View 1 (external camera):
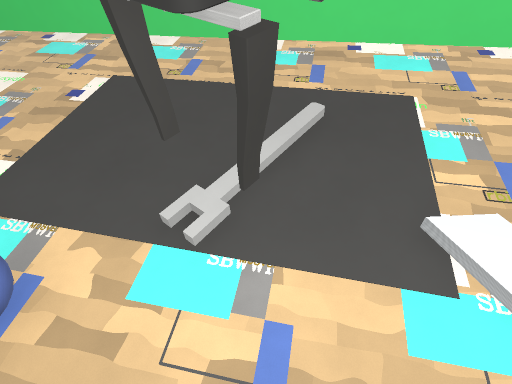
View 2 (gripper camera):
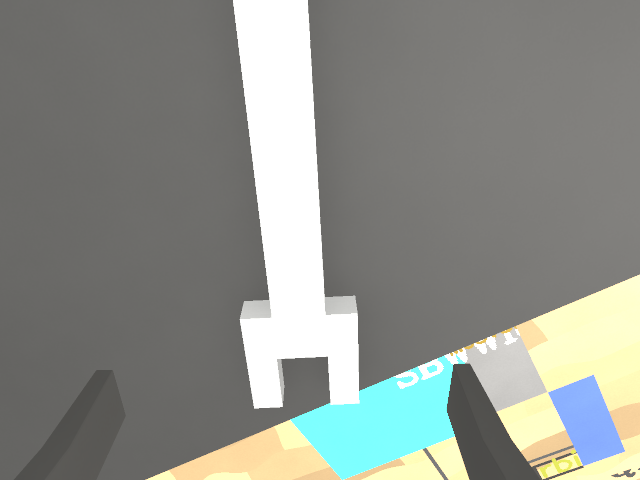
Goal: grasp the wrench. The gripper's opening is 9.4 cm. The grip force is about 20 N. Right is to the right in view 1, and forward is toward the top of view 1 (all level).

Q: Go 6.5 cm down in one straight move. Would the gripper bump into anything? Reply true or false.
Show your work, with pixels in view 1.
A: Path of the gripper's tip: (206, 157) to (217, 206)
Height above the table: 5.3 cm to -1.2 cm
After 5.3 cm, a finger hits the table at (244, 229).
Answer: true
